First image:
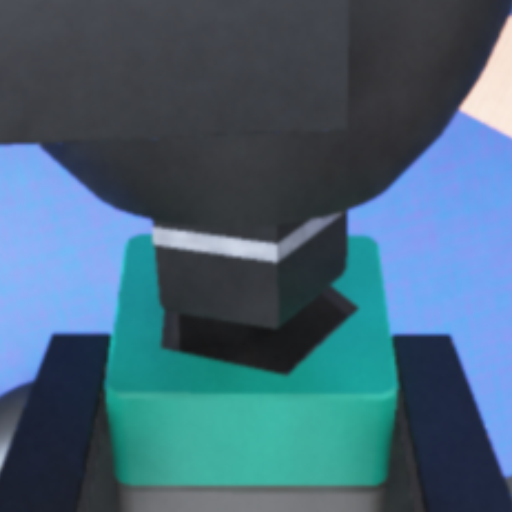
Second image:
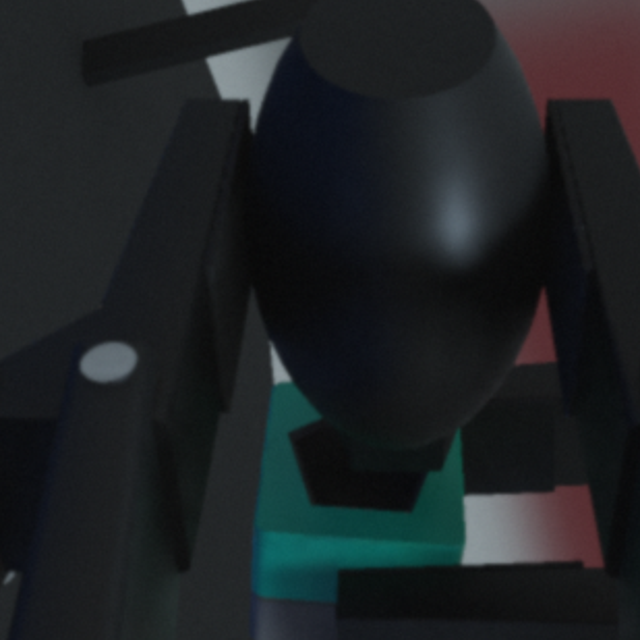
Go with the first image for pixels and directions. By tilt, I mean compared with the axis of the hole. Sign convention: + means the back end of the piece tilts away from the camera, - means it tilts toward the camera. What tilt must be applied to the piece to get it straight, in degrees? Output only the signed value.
-6
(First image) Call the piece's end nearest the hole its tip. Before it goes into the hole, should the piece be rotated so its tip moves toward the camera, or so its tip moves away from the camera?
It should be rotated so its tip moves away from the camera.
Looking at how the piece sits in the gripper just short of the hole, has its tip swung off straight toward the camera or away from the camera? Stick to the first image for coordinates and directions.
Its tip has swung 6° toward the camera.
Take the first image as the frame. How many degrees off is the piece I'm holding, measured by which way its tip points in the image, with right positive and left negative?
2°
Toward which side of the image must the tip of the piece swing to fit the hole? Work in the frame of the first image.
Left
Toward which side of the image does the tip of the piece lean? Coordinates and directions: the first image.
Right
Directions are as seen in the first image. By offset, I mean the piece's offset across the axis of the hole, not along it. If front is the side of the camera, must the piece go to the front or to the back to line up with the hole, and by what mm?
To the back, 4.1 mm.
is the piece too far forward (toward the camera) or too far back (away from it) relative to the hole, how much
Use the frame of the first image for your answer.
too far forward, 4.1 mm
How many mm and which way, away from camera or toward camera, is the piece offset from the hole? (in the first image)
4.1 mm toward the camera.
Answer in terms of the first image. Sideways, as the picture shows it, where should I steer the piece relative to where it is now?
Further right
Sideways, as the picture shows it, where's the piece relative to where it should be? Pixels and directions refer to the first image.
Too far left
